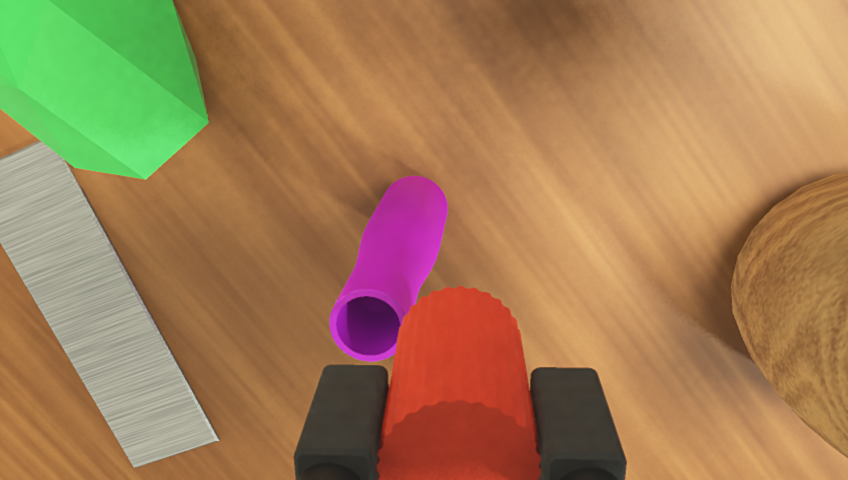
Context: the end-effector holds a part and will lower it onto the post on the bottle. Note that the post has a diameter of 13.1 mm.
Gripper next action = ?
Tilt the part's tail end 3° left and 2° toward the camera, pivoting on its leading end. Move the part 15 mm left and 5 mm away from the camera. Then guide it straight on.
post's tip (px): [368, 326]
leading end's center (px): [459, 342]
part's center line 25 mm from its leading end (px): [458, 444]
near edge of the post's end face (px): [376, 290]
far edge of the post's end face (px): [360, 360]
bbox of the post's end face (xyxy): [329, 289, 407, 361]
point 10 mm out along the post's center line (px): [357, 354]
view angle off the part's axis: 29°
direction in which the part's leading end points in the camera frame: [0.04, -0.36, 0.93]
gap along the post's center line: 8 mm
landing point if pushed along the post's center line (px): [461, 320]
